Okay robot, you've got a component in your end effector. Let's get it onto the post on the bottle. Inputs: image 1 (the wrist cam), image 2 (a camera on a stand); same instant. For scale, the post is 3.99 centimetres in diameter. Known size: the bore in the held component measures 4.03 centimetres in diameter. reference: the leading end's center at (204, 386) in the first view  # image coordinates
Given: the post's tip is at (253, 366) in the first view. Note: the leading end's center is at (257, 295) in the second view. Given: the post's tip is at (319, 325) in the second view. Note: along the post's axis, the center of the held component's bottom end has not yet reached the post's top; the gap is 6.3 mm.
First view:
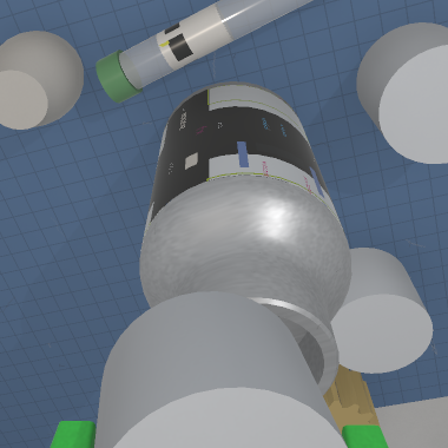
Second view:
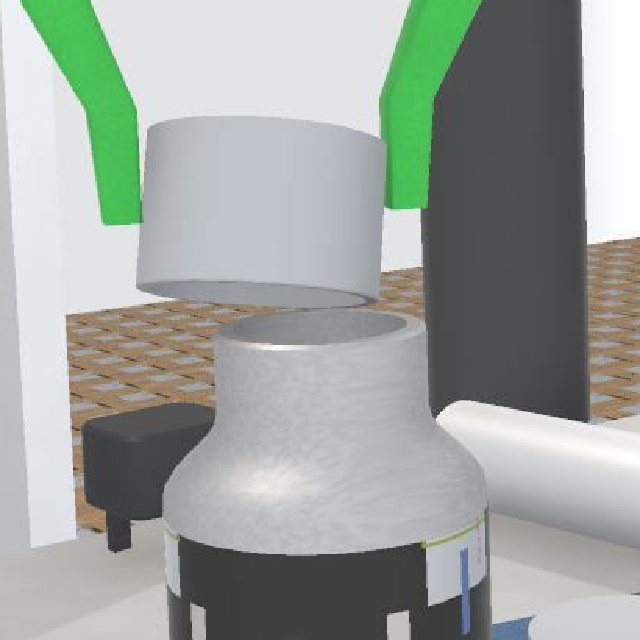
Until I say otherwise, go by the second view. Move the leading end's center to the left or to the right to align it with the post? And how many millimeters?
11.3 mm right

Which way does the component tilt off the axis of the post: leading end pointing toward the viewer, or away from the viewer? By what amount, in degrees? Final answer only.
14.9° toward

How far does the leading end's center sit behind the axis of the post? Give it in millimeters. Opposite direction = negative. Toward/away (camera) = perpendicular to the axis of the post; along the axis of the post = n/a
-0.3
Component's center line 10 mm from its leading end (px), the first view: (210, 421)
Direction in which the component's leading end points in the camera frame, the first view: [-0.09, -0.14, 0.99]
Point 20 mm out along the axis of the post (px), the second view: (316, 219)
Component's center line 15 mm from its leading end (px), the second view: (262, 215)
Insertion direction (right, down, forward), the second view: [0.03, 0.99, 0.11]
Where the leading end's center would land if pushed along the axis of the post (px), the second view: (259, 328)
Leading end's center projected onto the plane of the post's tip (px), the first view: (204, 361)

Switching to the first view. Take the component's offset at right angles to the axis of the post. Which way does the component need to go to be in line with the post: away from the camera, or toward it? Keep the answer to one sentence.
It needs to go away from the camera.

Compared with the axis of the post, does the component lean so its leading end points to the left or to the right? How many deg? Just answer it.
8.2° left

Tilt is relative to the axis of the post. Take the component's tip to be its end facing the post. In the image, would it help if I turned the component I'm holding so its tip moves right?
Yes
